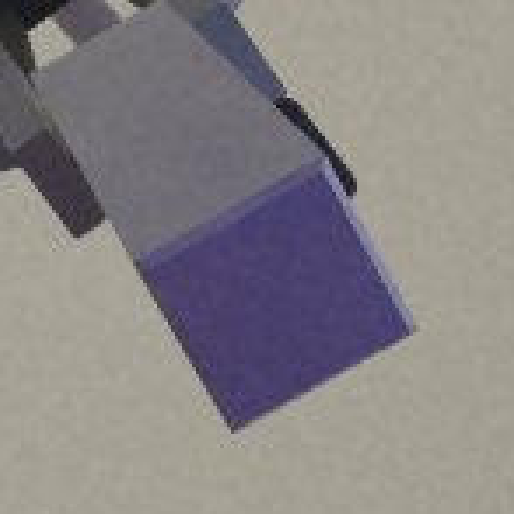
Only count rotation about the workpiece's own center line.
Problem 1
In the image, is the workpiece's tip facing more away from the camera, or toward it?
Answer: Toward
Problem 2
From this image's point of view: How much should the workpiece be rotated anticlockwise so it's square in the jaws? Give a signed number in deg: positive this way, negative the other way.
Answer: 6
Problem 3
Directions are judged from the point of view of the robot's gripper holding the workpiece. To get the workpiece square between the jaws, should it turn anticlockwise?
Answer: No
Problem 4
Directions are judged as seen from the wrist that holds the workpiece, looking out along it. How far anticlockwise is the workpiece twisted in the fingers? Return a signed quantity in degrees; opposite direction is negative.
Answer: 6
